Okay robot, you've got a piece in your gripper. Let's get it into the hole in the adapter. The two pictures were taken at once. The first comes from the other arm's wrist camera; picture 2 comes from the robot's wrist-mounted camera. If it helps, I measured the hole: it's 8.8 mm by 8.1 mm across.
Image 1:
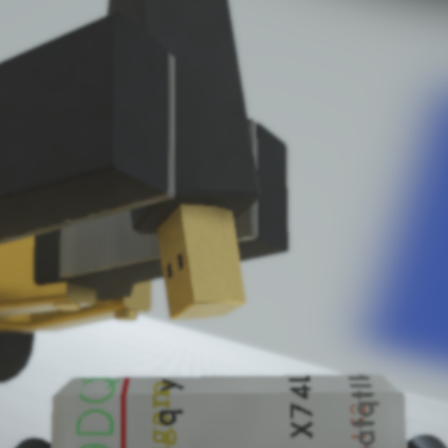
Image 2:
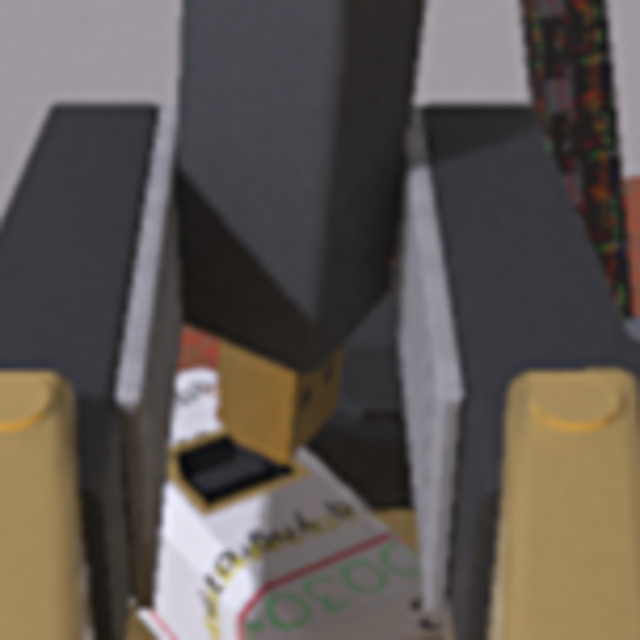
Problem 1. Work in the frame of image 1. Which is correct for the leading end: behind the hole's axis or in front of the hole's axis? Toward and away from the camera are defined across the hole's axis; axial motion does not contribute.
In front
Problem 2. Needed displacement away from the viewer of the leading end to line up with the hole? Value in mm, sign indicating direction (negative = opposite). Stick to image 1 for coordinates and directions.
0.7
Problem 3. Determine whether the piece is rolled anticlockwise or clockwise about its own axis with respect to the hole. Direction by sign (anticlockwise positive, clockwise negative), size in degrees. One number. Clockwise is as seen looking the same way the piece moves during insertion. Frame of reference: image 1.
27.5
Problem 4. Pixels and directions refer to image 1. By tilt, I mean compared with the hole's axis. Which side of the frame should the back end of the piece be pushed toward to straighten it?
Right
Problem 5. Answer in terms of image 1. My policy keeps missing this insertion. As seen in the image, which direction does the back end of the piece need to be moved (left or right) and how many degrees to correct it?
Right, 8.1 degrees
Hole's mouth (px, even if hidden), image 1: (259, 379)
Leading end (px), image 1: (209, 311)
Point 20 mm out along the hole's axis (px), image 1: (257, 219)
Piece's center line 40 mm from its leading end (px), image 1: (164, 9)
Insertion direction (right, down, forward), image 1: [0.01, 0.99, -0.11]
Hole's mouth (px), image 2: (228, 465)
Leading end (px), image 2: (272, 419)
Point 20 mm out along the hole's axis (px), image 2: (222, 265)
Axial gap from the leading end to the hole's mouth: 8.3 mm
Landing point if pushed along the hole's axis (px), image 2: (273, 499)
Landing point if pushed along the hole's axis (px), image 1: (209, 379)
